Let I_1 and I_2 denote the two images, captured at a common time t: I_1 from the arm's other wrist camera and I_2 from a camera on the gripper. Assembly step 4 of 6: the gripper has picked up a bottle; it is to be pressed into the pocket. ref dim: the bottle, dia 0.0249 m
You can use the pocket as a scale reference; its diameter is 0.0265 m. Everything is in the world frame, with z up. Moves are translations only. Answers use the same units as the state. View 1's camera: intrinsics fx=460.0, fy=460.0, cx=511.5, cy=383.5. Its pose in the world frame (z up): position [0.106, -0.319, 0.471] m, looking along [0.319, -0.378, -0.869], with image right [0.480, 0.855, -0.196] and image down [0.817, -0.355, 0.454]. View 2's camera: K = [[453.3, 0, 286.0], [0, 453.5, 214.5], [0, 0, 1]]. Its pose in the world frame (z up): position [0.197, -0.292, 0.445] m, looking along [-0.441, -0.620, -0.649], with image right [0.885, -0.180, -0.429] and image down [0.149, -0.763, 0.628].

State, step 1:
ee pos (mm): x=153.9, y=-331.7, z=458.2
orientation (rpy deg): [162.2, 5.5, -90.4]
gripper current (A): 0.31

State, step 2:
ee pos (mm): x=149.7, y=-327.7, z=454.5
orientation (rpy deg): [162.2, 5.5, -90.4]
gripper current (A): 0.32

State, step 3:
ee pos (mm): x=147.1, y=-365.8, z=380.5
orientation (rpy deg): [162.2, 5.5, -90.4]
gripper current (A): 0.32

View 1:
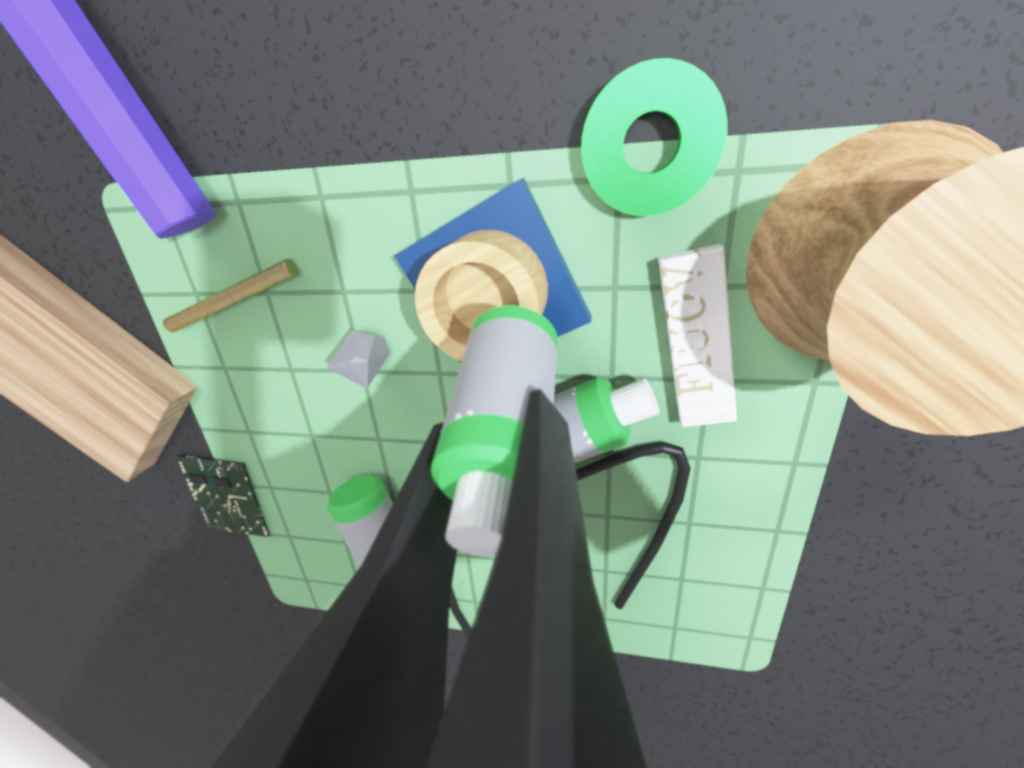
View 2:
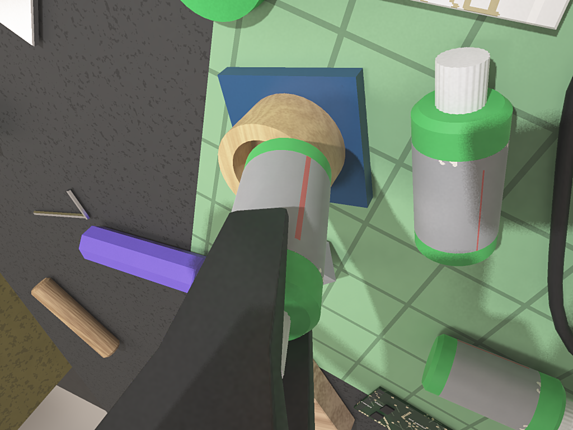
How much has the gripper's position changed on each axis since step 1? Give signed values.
x=-6.8, y=-34.1, z=-77.7
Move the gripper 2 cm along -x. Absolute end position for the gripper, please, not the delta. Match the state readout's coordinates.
x=127.1, y=-365.8, z=380.5
